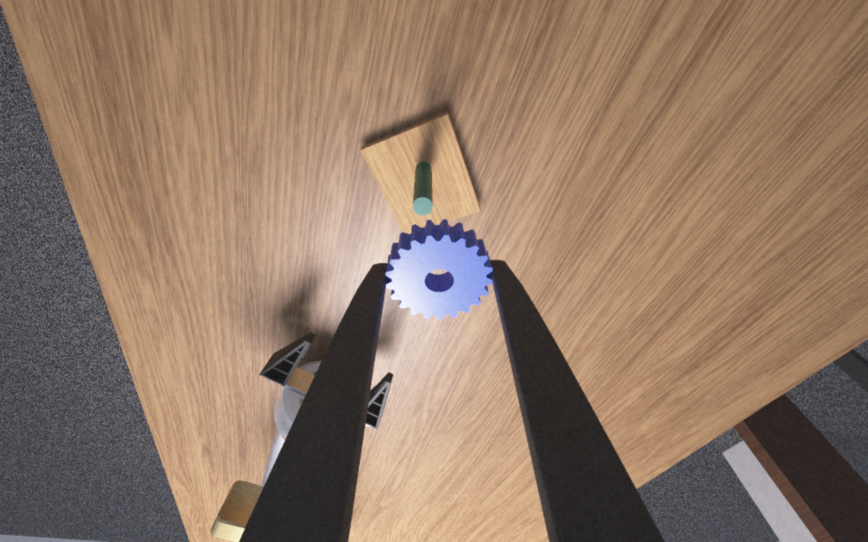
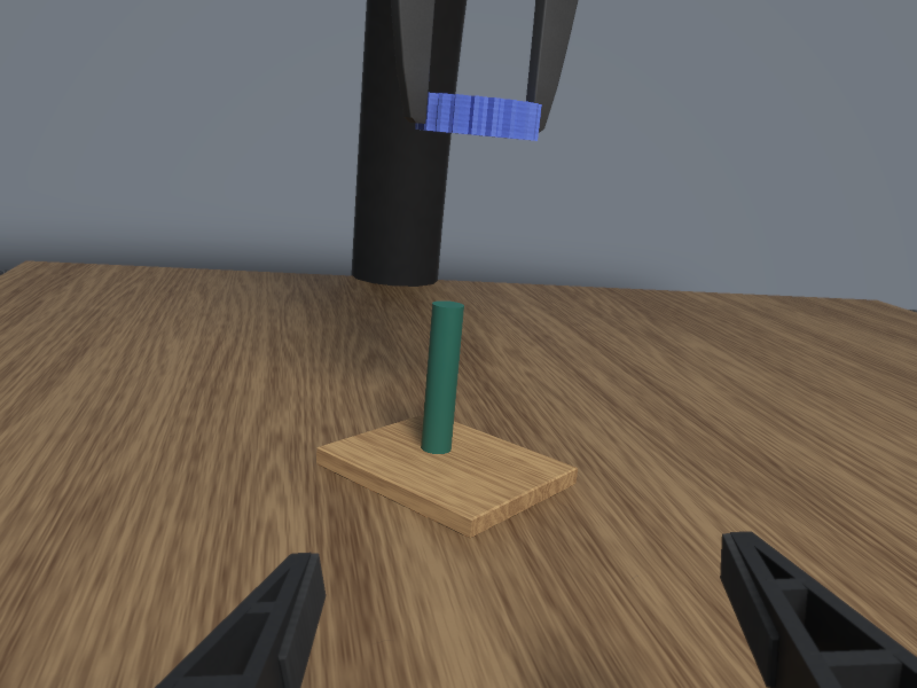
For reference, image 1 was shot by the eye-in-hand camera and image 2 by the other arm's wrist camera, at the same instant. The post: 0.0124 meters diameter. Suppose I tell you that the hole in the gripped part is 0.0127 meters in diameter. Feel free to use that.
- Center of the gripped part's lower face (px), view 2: (476, 135)
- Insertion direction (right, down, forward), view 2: [-0.08, 0.96, 0.25]
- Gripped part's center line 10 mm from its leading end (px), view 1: (439, 276)
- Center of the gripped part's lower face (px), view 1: (438, 263)
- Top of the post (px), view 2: (448, 304)
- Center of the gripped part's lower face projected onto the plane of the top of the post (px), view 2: (461, 301)
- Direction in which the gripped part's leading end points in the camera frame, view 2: [-0.09, 0.97, 0.24]
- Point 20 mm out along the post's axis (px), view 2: (452, 253)

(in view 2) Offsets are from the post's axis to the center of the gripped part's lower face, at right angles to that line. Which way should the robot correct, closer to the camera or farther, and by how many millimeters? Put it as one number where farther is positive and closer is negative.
-7.0 mm

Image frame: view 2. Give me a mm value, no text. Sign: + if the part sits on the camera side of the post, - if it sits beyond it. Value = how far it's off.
-7.0
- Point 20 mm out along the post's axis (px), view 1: (422, 222)
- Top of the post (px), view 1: (422, 206)
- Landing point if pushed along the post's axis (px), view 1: (435, 201)
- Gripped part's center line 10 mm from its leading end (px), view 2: (479, 107)
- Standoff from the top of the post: 63.9 mm
